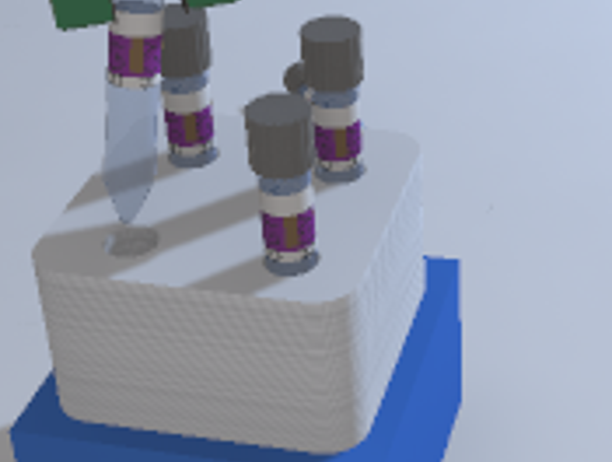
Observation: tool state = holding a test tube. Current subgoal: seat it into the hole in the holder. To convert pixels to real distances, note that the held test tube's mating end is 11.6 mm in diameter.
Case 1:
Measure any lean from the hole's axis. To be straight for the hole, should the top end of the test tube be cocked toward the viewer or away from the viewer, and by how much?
Toward the viewer, 9°

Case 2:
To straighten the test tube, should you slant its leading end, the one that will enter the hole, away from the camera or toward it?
away

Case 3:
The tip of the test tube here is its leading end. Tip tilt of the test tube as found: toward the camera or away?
As found, the tip is tilted 9° toward the camera.

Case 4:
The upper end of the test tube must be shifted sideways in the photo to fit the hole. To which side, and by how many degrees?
Left, 10°

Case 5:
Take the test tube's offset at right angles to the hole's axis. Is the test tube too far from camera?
Yes

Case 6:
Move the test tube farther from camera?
No
